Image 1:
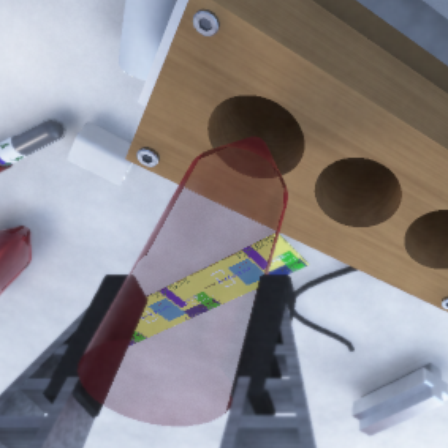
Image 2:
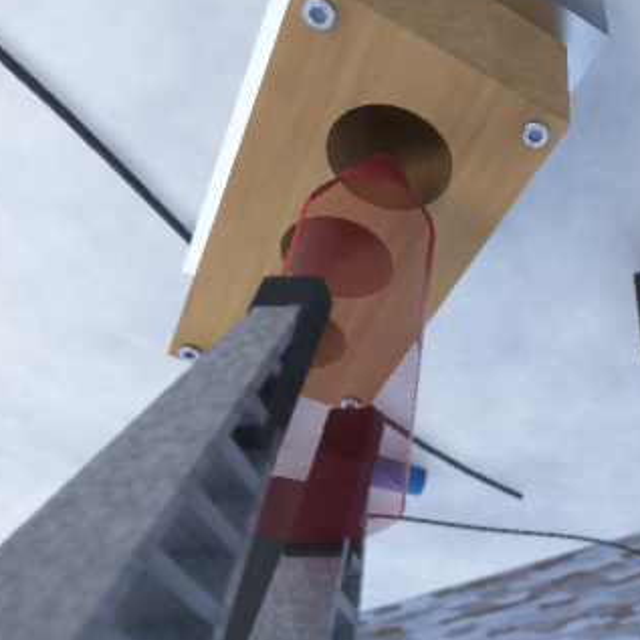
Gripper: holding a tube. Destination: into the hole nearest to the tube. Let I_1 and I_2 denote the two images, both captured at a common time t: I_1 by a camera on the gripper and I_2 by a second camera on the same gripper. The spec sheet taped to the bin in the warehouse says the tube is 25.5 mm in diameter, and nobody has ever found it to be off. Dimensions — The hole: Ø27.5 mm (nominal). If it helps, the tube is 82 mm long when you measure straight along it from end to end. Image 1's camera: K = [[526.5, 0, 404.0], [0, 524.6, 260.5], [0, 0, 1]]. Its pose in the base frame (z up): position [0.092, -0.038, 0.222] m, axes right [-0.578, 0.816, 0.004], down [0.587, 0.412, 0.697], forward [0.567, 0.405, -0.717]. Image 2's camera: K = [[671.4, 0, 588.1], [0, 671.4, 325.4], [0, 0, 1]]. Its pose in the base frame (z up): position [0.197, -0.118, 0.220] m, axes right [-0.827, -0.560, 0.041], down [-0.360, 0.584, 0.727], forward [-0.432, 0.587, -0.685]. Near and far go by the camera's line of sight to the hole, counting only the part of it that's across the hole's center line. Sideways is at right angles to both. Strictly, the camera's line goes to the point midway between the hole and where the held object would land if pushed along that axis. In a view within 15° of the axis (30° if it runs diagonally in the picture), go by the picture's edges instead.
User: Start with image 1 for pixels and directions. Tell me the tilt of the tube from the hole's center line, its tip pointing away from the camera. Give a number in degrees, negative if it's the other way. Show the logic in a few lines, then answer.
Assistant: If it were straight, the tube would be seen about 35° from end-on
It's seen about 33° from end-on
Its tail end leans 35 - 33 = 2° towards the camera, so its tip points away from the camera
Answer: 2

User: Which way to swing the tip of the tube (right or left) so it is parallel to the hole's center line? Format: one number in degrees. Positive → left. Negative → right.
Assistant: 1

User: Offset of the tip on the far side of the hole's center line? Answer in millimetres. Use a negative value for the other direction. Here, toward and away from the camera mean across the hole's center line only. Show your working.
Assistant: Image 1: tip at x=255, y=146, hole at x=256, y=139
Image 2: tip at x=383, y=165, hole at x=390, y=160
Let g be the gap along the axis, d the offset away from image 1's camera, and s the offset to the right in image 1
s ≈ 0.4 mm
In image 1 it looks 1.9 mm out along the axis: 0.56 g + 0.83 d = 1.9
In image 2 it looks -1.1 mm across the axis (right is positive): -1.0 d - 0.02 s = -1.1
Solving: g = 1.8 mm, d = 1.1 mm
Answer: 1.1
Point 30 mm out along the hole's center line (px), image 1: x=233, y=203
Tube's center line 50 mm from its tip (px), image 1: x=209, y=261
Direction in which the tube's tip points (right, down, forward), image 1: [-0.01, -0.67, 0.75]
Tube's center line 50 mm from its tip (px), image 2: x=347, y=330
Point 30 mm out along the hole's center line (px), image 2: x=365, y=247
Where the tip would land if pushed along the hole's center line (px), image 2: x=385, y=160
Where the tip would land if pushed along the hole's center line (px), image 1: x=257, y=142
